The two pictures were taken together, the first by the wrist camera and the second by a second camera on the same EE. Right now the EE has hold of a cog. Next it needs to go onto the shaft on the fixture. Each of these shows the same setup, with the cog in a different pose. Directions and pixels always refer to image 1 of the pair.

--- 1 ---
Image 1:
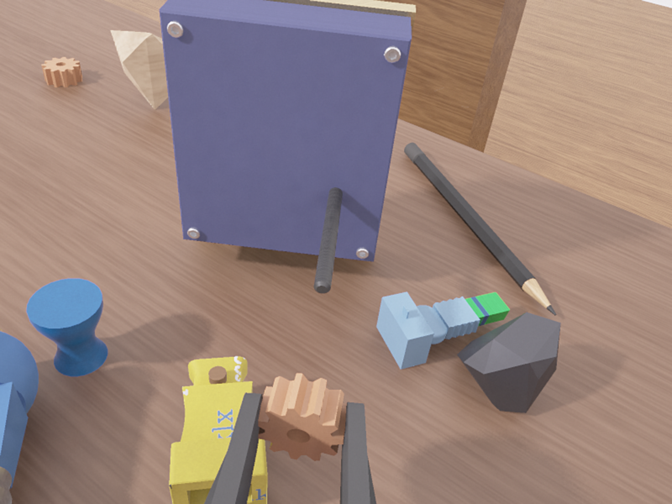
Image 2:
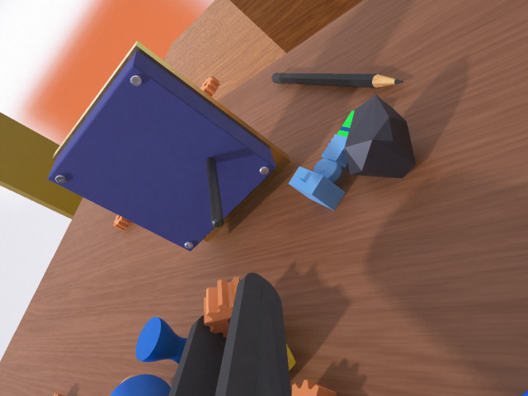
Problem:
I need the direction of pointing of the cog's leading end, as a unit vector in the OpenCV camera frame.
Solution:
[0.15, -0.63, 0.76]

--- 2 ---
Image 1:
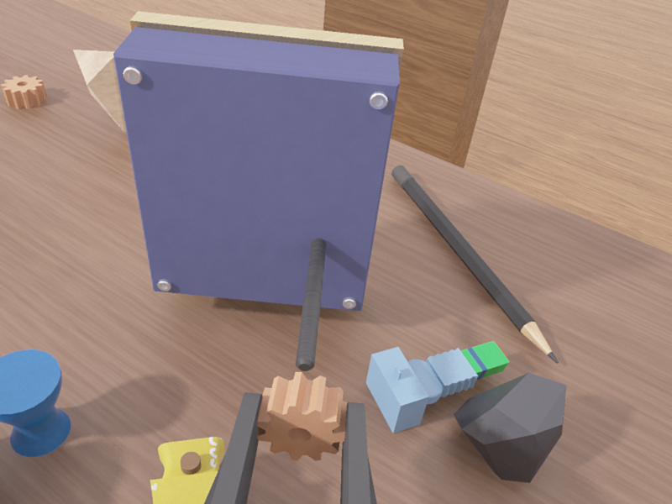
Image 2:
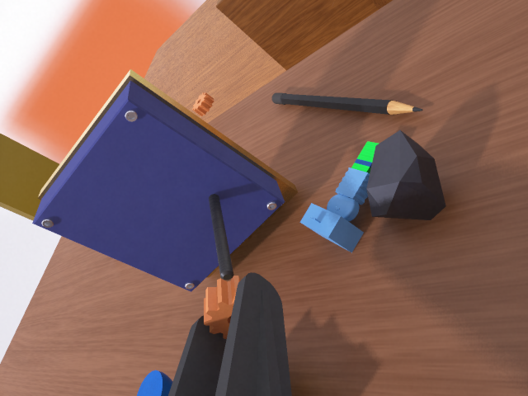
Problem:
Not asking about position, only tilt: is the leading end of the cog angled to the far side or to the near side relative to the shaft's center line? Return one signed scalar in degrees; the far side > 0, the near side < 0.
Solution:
3
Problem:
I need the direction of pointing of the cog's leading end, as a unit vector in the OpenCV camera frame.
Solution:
[0.10, -0.61, 0.79]

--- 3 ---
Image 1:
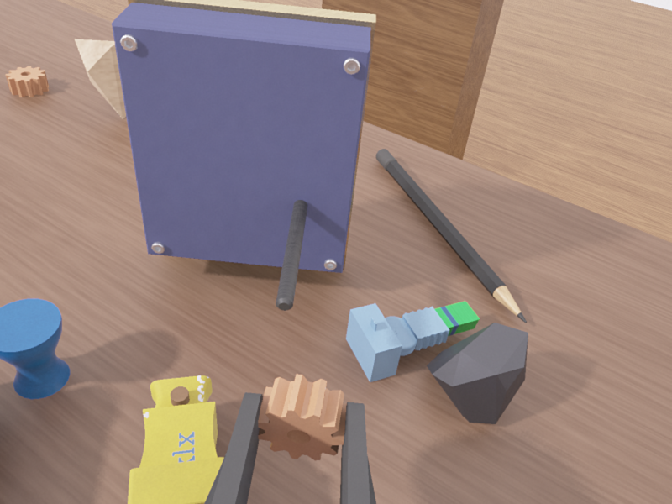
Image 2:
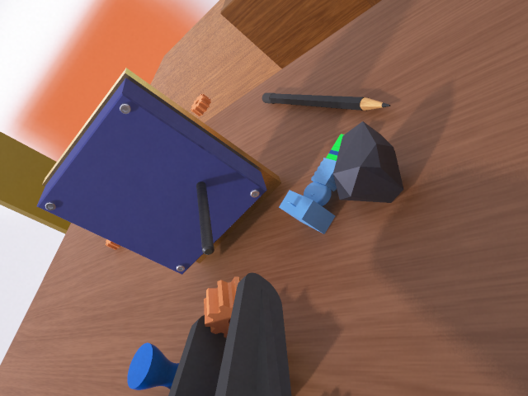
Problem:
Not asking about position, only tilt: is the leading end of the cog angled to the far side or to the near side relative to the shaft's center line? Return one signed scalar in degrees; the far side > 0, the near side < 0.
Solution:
-2
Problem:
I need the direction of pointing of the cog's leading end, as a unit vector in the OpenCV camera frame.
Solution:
[0.15, -0.65, 0.74]

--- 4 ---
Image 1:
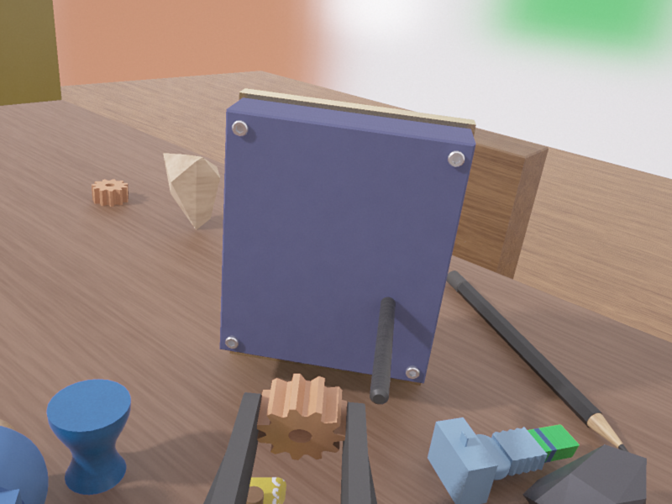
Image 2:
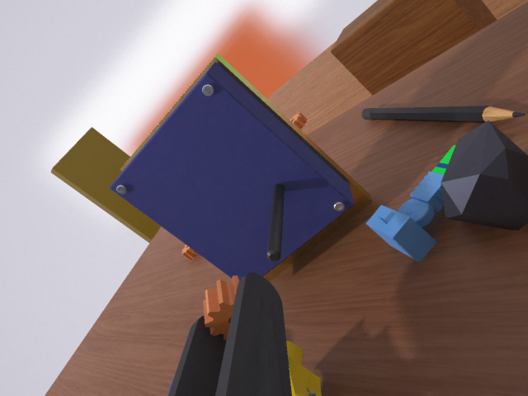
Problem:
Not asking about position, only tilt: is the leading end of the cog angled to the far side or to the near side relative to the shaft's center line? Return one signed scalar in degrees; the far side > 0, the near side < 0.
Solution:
-14
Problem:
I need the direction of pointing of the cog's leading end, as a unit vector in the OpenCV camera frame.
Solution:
[0.05, -0.64, 0.77]

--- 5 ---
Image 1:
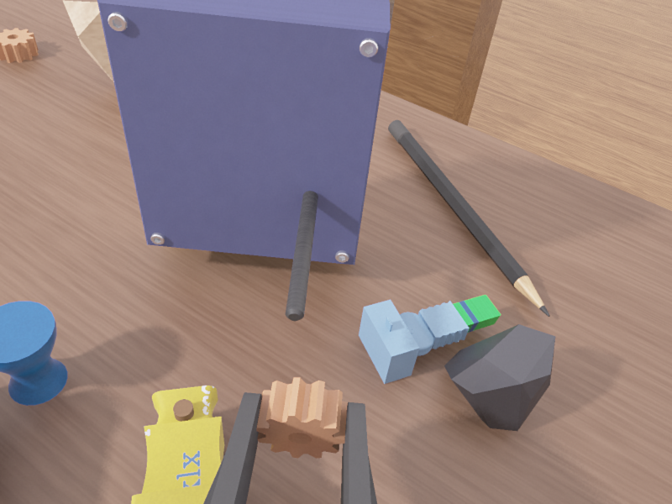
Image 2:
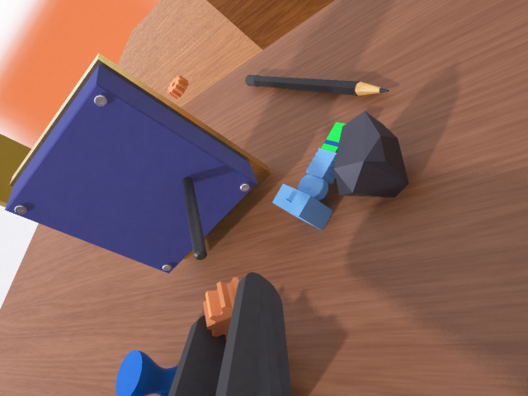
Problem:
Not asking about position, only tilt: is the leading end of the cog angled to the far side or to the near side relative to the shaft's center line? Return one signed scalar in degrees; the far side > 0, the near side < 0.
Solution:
-1
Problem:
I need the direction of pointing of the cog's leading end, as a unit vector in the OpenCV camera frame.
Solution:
[0.08, -0.72, 0.69]
